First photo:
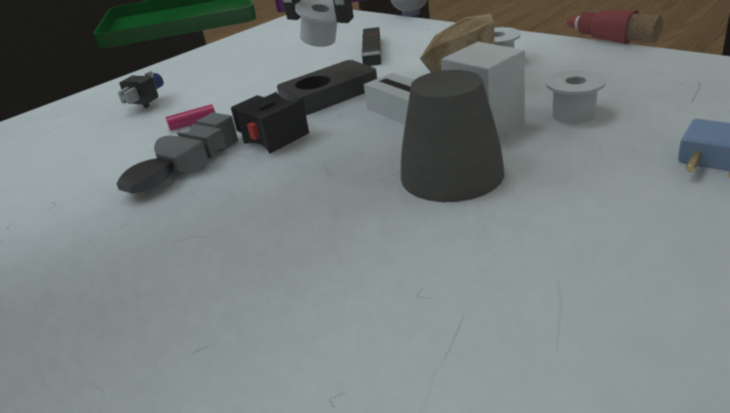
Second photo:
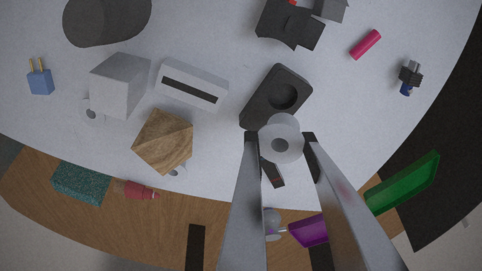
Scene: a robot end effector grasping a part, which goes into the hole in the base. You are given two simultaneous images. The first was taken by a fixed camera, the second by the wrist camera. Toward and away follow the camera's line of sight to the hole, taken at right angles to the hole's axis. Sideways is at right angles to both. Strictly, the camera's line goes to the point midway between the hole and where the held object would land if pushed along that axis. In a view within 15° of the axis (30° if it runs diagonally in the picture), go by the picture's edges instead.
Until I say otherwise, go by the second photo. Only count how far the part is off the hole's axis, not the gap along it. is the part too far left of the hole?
yes

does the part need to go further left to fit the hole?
no

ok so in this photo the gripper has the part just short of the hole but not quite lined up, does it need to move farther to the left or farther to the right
farther to the right

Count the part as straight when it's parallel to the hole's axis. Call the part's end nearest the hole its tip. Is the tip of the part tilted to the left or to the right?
The tip is tilted to the right.

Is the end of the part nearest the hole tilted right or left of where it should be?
right

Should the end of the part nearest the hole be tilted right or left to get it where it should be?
left

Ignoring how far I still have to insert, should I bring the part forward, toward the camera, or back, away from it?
I should bring it forward.

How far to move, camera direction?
6.8 mm toward the camera.

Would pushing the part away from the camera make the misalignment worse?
Yes

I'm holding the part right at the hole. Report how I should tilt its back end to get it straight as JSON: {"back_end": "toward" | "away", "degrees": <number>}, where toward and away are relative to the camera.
{"back_end": "away", "degrees": 10.5}
